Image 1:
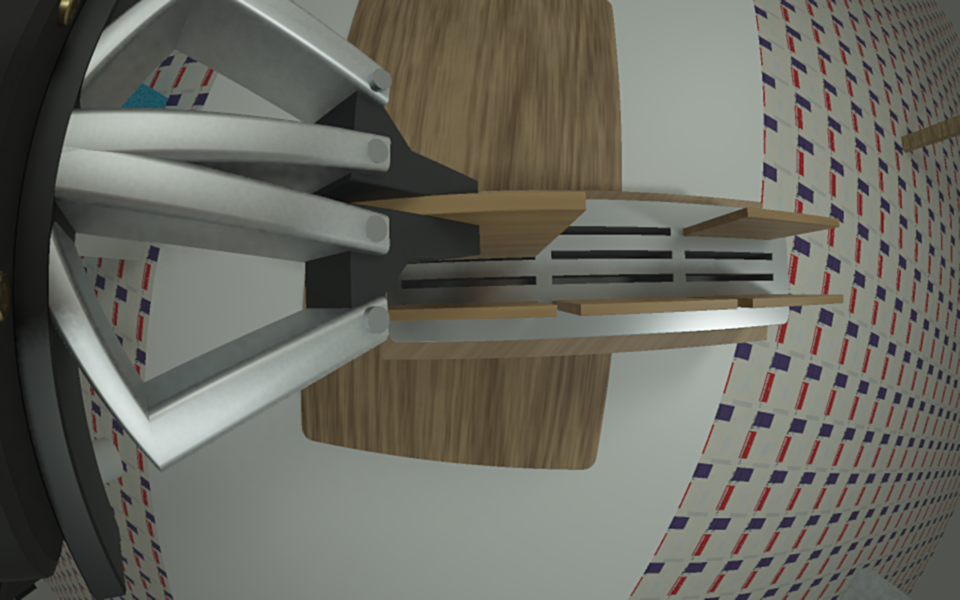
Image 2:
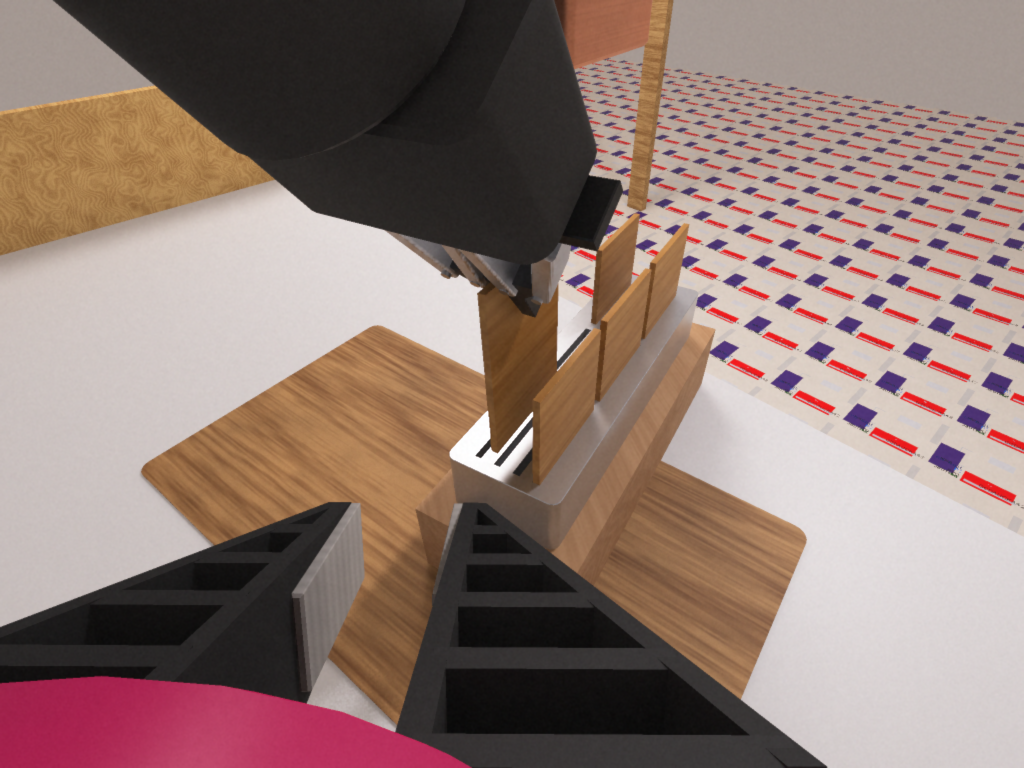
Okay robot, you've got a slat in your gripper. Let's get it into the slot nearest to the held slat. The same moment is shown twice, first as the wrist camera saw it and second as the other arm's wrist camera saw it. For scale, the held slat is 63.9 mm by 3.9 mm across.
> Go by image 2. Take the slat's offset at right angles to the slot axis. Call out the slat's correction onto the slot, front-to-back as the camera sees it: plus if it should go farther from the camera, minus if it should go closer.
+1.1 mm
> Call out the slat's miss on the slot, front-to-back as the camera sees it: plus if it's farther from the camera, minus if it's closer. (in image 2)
-1.1 mm
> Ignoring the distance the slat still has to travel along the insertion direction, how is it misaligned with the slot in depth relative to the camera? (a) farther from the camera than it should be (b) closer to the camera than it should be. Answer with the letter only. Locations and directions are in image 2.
b
